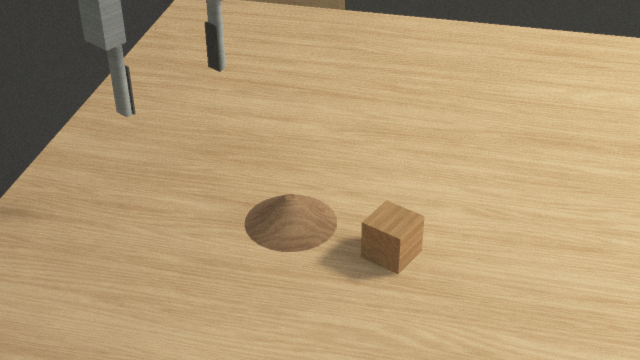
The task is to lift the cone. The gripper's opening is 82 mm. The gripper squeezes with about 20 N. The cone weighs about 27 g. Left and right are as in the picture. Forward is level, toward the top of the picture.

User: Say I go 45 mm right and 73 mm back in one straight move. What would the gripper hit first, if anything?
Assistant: Nothing
